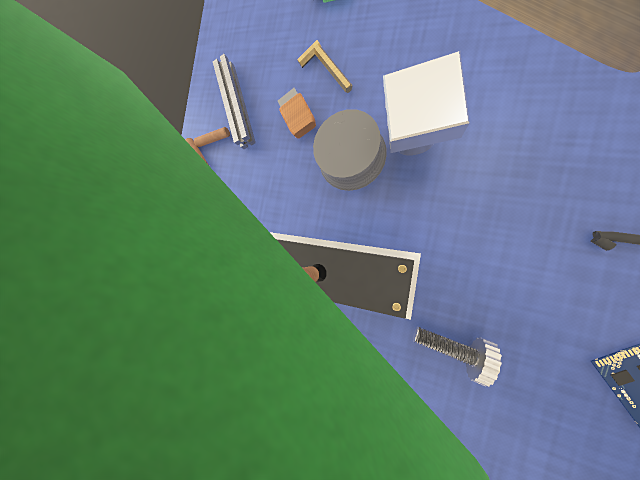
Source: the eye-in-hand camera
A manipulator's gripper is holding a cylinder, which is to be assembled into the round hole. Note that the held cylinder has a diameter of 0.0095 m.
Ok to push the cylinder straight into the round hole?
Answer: Yes. It's lined up and straight, so push it straight in.

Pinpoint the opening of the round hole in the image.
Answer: (317, 273)

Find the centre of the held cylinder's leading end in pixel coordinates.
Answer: (311, 274)

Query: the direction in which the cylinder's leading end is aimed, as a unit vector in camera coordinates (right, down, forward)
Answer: [0.31, 0.03, 0.95]

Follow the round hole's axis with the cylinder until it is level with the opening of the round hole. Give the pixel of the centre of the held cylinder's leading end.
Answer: (318, 272)

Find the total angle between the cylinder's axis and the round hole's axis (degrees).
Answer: 0.4°
